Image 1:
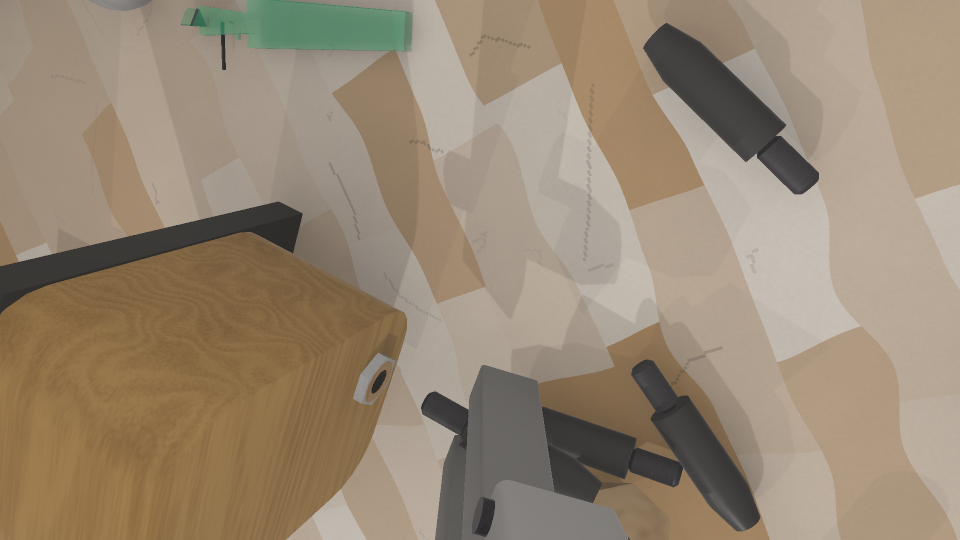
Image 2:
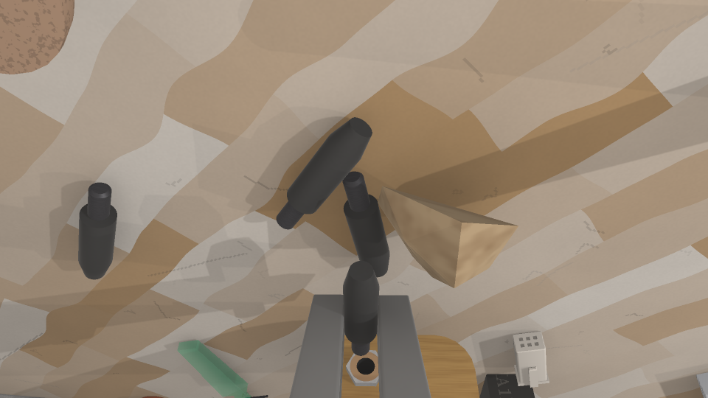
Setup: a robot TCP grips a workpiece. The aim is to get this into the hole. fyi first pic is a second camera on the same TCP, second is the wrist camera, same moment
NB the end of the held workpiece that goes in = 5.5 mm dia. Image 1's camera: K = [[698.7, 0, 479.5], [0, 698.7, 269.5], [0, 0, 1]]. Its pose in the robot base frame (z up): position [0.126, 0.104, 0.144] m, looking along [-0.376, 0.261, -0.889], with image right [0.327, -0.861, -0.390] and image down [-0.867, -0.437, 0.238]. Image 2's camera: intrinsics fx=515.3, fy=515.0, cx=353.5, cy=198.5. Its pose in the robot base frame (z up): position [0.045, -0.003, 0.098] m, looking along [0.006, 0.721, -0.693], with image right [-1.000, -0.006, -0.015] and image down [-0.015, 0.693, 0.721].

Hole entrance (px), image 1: [379, 381]
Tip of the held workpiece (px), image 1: [425, 401]
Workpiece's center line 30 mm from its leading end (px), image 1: [552, 472]
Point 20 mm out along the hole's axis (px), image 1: [458, 426]
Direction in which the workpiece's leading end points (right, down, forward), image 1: [-0.86, -0.43, 0.27]
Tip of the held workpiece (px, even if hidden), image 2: [360, 348]
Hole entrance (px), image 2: [365, 366]
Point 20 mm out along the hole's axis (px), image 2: [366, 334]
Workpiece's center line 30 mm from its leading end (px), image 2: [361, 292]
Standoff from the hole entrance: 11.5 mm
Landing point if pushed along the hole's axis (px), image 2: [360, 366]
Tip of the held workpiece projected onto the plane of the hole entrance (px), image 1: [380, 375]
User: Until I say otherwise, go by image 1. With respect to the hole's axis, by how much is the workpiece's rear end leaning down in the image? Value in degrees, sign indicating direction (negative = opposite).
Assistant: 0
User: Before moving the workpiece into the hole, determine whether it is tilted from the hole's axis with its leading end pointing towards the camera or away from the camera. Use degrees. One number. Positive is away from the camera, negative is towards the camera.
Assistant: 0
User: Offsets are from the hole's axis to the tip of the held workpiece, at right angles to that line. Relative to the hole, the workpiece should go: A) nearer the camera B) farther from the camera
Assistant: B
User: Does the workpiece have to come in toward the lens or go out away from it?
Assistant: out
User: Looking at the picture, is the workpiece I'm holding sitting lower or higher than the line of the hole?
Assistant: higher
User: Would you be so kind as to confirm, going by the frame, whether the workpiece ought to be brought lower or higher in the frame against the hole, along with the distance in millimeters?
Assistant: Lower, 1.3 mm
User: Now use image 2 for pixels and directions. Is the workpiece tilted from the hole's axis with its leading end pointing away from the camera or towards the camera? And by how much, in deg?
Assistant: 0 degrees
